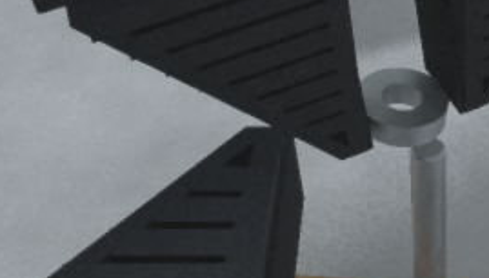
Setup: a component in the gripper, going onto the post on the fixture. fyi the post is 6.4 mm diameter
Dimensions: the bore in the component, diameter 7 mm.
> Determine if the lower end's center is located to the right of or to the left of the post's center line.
left
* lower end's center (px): (399, 116)
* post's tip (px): (427, 146)
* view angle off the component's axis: 49°
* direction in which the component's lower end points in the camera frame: [-0.11, 0.80, 0.60]
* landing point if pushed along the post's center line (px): (401, 146)
